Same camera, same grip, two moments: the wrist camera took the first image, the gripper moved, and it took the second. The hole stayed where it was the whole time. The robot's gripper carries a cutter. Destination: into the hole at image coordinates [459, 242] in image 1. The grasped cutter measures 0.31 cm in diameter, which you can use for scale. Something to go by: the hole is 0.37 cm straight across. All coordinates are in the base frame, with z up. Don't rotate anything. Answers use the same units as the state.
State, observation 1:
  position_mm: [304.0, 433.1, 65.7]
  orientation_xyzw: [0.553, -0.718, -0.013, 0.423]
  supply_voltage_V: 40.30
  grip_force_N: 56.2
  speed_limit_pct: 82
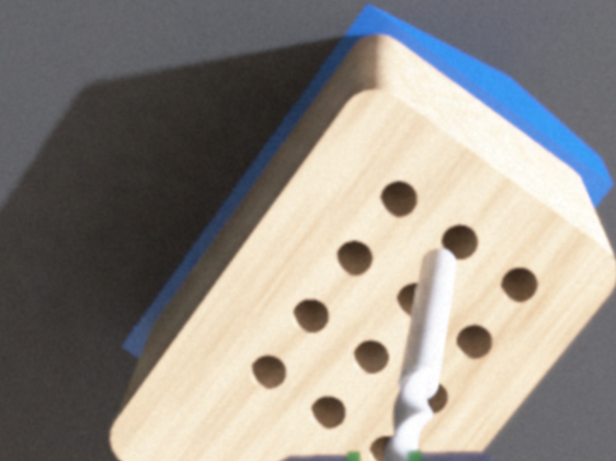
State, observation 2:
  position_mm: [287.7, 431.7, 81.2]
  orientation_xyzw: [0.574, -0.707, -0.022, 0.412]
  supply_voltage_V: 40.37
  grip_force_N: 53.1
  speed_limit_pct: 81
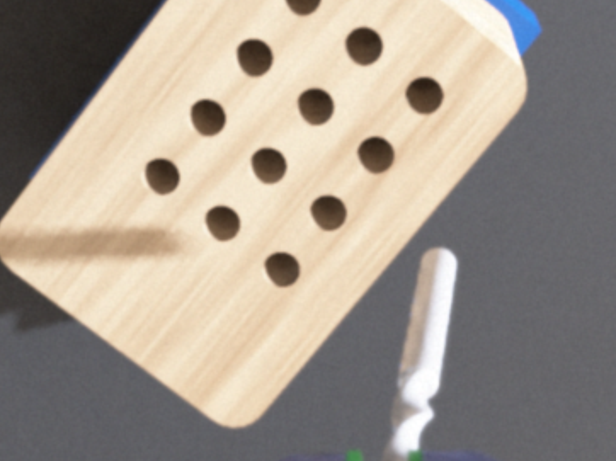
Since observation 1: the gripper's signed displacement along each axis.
[-16.3, -1.4, 15.5]
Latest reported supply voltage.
40.37 V
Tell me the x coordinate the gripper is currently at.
287.7 mm
